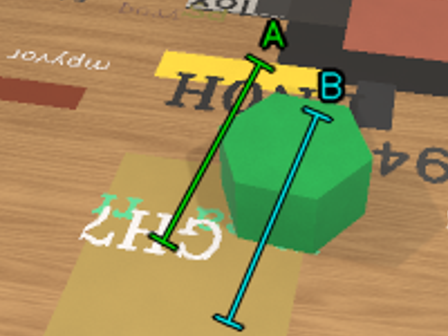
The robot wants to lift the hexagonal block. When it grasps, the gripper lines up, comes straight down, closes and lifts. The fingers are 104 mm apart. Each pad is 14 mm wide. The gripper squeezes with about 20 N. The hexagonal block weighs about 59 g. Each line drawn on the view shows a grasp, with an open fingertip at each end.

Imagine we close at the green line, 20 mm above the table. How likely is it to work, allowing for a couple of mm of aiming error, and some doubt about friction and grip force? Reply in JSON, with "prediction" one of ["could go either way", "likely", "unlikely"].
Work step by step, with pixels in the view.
Open fingertips: [163, 241] and [260, 63]
Way in: clear.
The fingers overlap it by 10 mm from their tips.
They only catch its edge, so the first finger pushes it aside.
Answer: {"prediction": "unlikely"}
